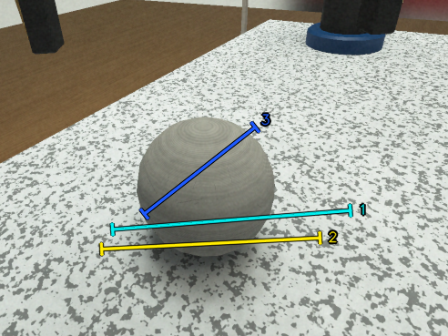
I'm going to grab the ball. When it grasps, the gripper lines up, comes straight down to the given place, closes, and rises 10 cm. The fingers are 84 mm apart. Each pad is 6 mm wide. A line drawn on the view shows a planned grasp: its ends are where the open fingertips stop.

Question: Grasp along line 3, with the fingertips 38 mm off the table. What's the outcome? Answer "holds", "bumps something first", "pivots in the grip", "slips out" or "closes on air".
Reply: holds
